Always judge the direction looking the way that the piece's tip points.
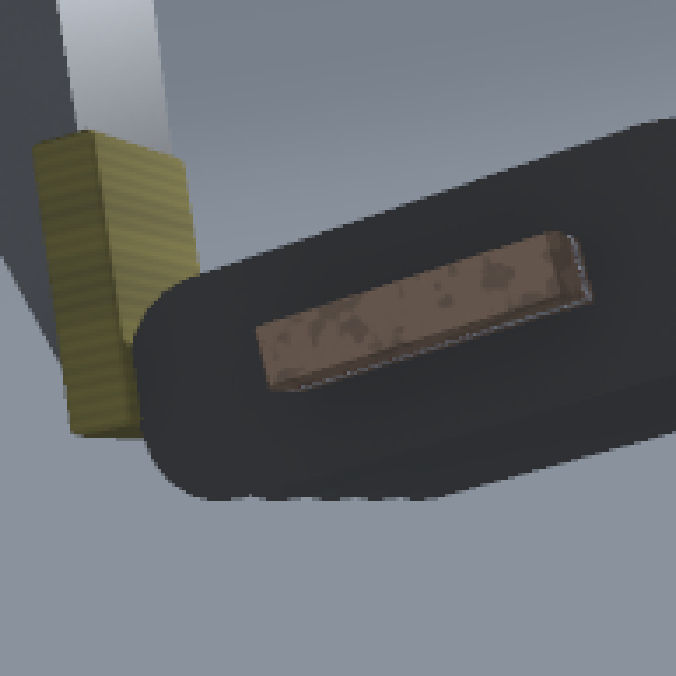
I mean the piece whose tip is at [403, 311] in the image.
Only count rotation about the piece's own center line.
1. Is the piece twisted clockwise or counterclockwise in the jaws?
clockwise
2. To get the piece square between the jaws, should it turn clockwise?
no
